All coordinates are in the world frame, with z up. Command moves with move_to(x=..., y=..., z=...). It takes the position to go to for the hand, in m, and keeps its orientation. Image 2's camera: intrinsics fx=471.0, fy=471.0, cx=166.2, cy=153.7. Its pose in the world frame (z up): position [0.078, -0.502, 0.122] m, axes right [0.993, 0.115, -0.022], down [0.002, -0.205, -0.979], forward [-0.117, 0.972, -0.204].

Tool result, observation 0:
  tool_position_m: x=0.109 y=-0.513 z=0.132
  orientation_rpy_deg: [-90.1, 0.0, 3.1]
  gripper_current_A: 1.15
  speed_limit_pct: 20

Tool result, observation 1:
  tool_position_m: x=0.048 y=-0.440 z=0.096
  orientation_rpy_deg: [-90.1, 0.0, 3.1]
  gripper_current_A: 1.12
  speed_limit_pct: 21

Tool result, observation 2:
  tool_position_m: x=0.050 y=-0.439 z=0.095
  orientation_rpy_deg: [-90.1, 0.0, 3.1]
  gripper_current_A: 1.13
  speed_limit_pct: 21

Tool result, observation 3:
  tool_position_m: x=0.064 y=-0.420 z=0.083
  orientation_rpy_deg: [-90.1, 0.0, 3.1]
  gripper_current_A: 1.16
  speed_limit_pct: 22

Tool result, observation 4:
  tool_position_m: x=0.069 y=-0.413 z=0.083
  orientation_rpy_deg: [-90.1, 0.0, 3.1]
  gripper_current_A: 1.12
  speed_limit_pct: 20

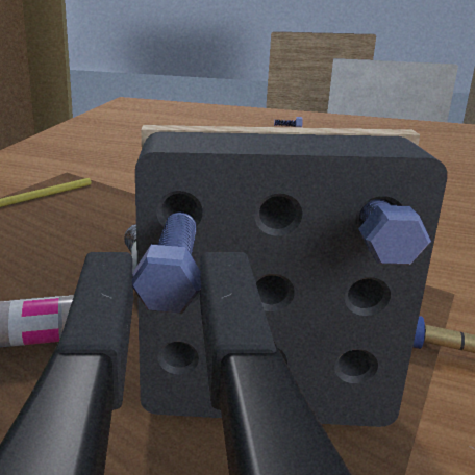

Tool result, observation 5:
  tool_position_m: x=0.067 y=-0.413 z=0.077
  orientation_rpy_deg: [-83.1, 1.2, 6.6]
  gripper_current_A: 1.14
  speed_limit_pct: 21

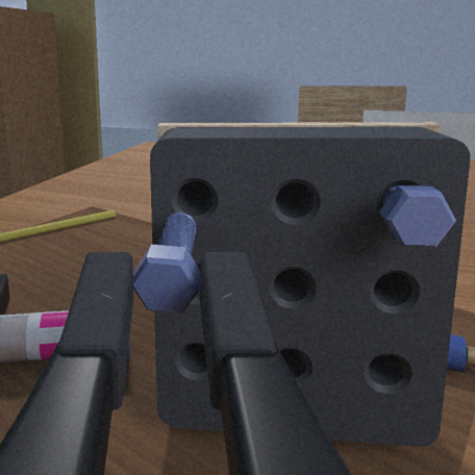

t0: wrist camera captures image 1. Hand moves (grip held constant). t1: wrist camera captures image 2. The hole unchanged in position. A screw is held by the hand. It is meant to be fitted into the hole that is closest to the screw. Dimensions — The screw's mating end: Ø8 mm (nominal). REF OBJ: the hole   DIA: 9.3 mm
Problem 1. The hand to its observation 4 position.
move_to(x=0.069, y=-0.413, z=0.083)
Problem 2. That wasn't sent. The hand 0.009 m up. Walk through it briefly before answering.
Now at x=0.067 y=-0.413 z=0.077
Move by x=0.000 y=0.000 z=0.009
x: 0.067 + 0.000 = 0.067
y: -0.413 + 0.000 = -0.413
z: 0.077 + 0.009 = 0.086
=> move_to(x=0.067, y=-0.413, z=0.086)
